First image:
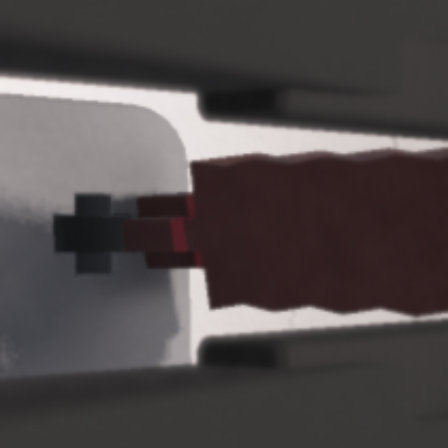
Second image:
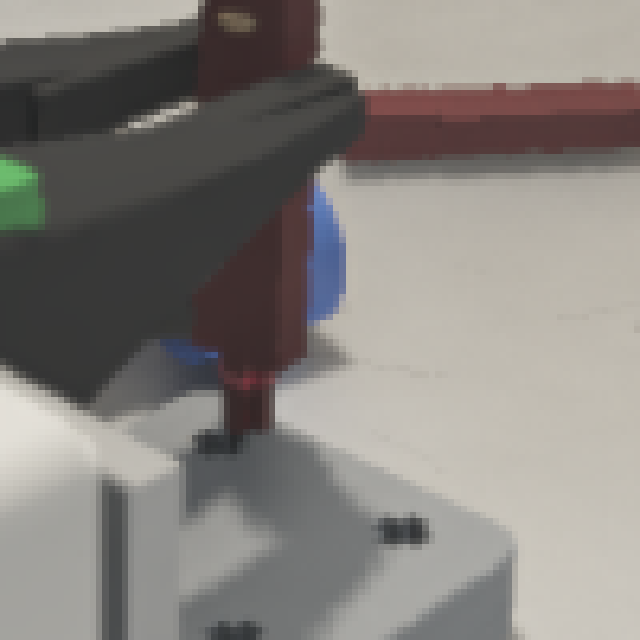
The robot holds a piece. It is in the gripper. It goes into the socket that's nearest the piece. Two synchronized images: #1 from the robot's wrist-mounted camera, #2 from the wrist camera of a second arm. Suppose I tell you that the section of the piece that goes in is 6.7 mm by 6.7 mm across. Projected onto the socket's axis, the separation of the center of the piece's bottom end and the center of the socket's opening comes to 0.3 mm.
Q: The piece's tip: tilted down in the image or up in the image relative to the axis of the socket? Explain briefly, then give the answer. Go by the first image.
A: Tip at (154, 230)
30 mm back along its center line: (390, 229)
If it were straight, that would be at (380, 220)
The difference has a component of 10.1 px down in the image
At about 11.82 px/mm, that's 10.1 / 11.82 = 0.9 mm
Its back end leans asin(0.9 / 30) = 2° that way, so its tip points up in the image
So: Up

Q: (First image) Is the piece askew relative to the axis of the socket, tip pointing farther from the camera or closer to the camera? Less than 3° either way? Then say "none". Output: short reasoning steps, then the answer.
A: If it were straight, the piece would be seen about 34° from end-on
It's seen about 36° from end-on
Its back end leans 36 - 34 = 2° farther from the camera, so its tip points closer to the camera
So: none

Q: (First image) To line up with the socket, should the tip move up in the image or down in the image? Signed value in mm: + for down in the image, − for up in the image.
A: 0.1

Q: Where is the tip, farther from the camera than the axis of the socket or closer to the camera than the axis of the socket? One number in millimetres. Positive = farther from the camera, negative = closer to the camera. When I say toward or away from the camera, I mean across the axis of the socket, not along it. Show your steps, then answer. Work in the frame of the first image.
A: The first image: tip at (154, 230), socket at (94, 233)
The second image: tip at (247, 422), socket at (219, 442)
Let g be the gap along the axis, d the offset away from the first image's camera, and s the offset downward in the first image
s ≈ -0.1 mm
In the first image it looks 4.9 mm out along the axis: 0.53 g + 0.85 d = 4.9
In the second image it looks 2.4 mm out along the axis: 0.86 g + 0.38 d - 0.35 s = 2.4
Solving: g = 0.3 mm, d = 5.6 mm
So: 5.6

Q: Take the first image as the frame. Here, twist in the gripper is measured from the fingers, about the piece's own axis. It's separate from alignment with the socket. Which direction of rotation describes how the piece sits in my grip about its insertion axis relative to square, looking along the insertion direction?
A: Counterclockwise

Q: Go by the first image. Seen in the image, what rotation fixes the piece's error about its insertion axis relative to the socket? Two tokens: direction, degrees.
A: clockwise 9
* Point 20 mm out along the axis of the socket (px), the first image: (240, 227)
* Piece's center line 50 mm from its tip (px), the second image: (259, 55)
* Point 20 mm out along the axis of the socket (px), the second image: (215, 303)
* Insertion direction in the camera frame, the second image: [-0.02, 0.81, 0.59]
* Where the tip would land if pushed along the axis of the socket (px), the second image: (247, 424)
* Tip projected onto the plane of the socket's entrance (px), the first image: (152, 230)

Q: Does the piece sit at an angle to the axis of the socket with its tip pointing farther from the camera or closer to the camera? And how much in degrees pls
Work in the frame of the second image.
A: 0°
